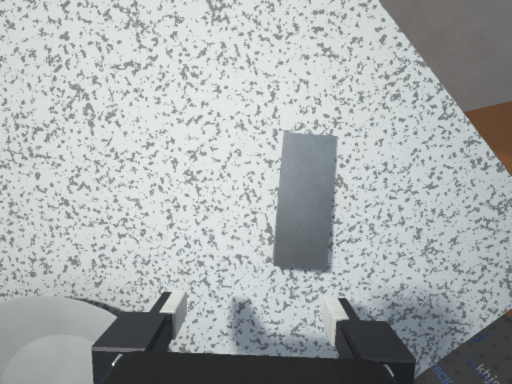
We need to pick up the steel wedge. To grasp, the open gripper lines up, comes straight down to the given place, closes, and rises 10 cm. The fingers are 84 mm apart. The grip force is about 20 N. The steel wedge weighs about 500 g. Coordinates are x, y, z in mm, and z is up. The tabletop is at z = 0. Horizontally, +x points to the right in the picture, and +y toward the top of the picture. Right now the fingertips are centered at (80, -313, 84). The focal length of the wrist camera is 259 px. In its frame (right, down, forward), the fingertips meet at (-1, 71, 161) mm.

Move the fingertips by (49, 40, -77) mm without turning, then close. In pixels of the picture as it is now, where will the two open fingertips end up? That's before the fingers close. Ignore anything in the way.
(263, 213) and (358, 216)

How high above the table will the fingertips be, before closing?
8 mm

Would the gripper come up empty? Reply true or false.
false
